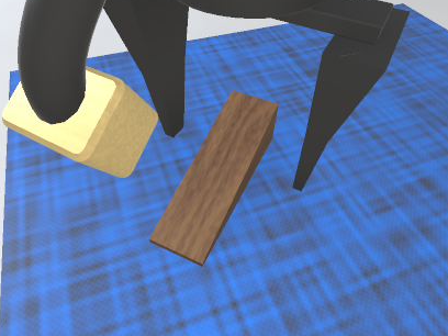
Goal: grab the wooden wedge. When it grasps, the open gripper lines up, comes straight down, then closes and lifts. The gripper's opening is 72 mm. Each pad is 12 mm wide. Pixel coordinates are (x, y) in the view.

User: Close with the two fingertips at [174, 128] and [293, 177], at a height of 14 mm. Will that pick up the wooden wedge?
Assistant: Yes.
